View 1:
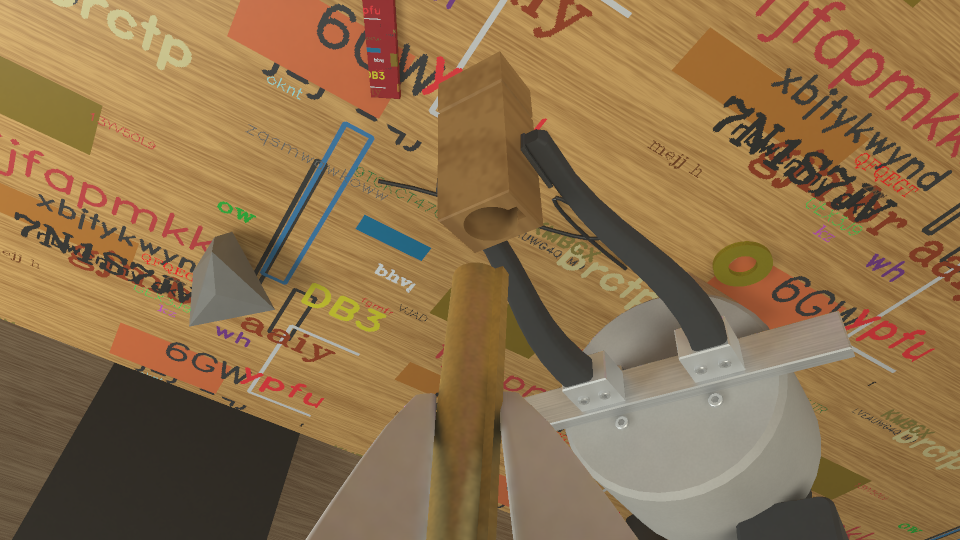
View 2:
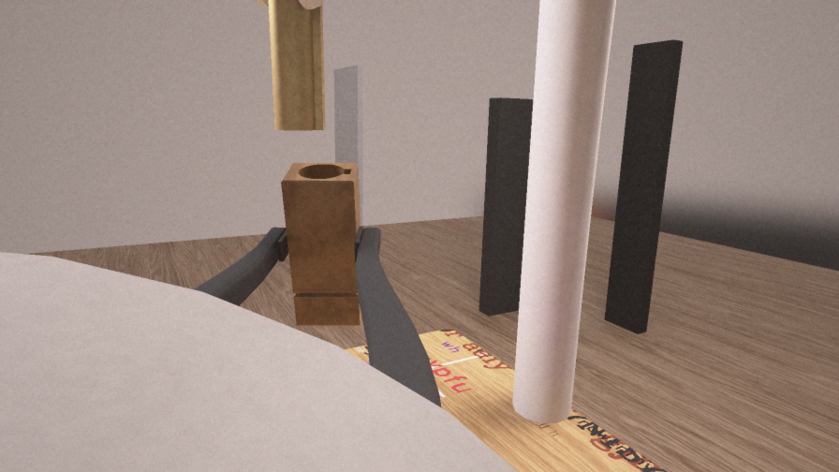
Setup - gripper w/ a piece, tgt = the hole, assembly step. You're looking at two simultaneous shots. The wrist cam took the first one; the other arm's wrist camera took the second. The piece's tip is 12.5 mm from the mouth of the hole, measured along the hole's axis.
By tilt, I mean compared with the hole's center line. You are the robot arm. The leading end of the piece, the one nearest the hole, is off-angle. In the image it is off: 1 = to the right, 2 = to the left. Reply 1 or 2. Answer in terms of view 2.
2
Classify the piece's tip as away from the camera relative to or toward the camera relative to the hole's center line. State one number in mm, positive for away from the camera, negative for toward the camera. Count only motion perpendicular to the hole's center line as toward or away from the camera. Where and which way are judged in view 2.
-1
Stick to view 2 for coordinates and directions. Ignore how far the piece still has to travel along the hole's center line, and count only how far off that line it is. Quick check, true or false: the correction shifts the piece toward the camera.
False
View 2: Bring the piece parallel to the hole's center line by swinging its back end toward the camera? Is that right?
yes
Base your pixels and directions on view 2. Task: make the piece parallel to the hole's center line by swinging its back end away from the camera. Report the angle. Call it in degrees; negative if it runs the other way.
-10
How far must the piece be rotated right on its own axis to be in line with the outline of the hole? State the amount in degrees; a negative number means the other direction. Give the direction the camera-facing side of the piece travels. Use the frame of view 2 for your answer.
+4
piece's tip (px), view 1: [477, 279]
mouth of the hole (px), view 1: [490, 224]
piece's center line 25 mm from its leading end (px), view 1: [469, 367]
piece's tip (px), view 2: [296, 129]
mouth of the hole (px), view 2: [321, 171]
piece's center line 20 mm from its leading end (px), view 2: [293, 50]
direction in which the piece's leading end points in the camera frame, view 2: [-0.02, 0.96, 0.26]
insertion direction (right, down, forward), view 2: [-0.02, 0.90, 0.44]
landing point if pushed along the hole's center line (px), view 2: [300, 173]
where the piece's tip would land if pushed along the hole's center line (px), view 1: [475, 236]
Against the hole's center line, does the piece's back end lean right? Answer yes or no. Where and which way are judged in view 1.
no
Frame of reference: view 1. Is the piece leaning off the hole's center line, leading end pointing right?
yes
